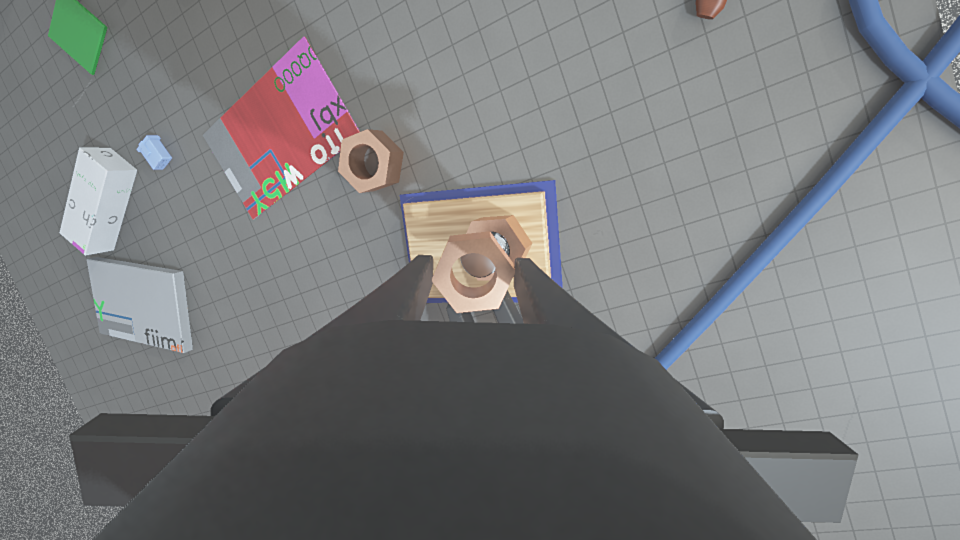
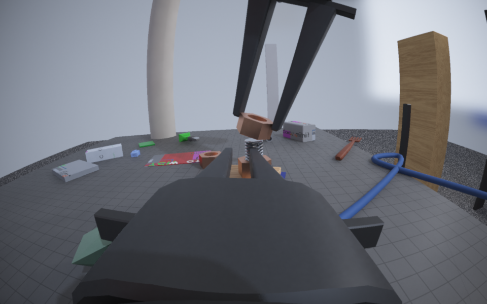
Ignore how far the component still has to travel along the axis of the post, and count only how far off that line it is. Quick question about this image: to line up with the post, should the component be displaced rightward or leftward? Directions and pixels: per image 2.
It should be displaced rightward.
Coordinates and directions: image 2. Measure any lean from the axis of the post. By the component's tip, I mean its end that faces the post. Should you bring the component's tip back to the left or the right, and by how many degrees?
The right, 17.8°
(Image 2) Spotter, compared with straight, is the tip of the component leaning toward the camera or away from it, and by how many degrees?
Away from the camera, 6.9°
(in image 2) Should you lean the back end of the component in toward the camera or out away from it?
away
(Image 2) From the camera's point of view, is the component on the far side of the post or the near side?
The near side
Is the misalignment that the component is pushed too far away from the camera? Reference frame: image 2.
No
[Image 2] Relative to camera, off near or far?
Near
